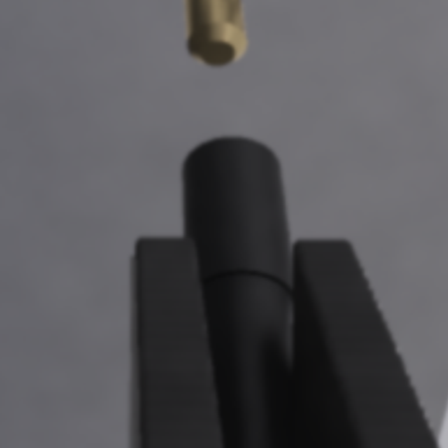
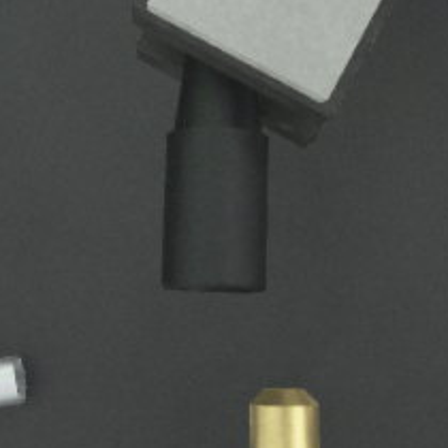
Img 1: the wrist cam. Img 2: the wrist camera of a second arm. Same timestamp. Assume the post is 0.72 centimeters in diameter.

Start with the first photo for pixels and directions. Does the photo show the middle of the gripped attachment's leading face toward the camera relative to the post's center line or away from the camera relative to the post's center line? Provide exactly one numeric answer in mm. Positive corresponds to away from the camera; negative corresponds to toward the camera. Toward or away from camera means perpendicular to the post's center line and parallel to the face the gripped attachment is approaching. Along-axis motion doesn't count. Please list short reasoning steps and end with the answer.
The first photo: leading end at (231, 169), post at (217, 53)
The second photo: leading end at (213, 289), post at (283, 389)
Let g be the gap along the axis, d the offset away from the first photo's camera, and s the offset to the right in the first photo
s ≈ 0.3 mm
In the first photo it looks 12.7 mm out along the axis: 0.73 g + 0.69 d = 12.7
In the second photo it looks -7.2 mm across the axis (right is positive): -0.98 d + 0.22 s = -7.2
Solving: g = 10.4 mm, d = 7.4 mm
Answer: +7.4
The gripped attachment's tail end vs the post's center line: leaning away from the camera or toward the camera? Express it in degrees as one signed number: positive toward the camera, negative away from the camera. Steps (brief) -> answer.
If it were straight, the gripped attachment would be seen about 52° from end-on
It's seen about 50° from end-on
Its tail end leans 52 - 50 = 2° toward the camera, so its leading end points away from the camera
Answer: +2
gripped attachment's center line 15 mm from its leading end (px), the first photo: (240, 291)
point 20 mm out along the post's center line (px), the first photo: (231, 201)
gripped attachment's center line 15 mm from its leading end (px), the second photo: (217, 152)
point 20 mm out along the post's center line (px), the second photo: (279, 201)
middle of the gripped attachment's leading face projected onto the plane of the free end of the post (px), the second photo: (214, 390)
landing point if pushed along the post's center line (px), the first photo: (224, 97)
